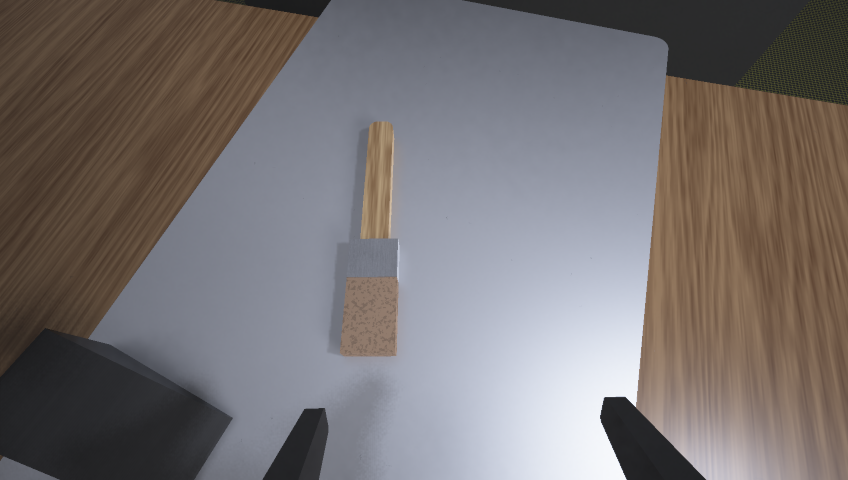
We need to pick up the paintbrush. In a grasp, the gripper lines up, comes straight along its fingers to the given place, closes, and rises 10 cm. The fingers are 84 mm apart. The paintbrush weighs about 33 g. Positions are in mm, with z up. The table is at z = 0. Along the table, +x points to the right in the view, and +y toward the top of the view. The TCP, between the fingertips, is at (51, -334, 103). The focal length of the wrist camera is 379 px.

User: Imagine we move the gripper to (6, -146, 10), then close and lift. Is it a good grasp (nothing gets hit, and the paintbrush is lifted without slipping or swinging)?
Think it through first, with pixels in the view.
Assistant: Open fingertips: (325, 142) and (438, 138)
Their height above the table: 10 mm
Way in: clear.
The fingers overlap it by 9 mm from their tips.
Width at the pads: 18 mm
Once gripped, the pads press on it head-on.
Weight: about 33 g
Center of mass: (375, 237)
The pads can hold that.
Answer: Yes.

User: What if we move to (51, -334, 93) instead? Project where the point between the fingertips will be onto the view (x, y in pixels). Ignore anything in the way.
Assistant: (461, 413)

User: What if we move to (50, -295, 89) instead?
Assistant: (455, 303)
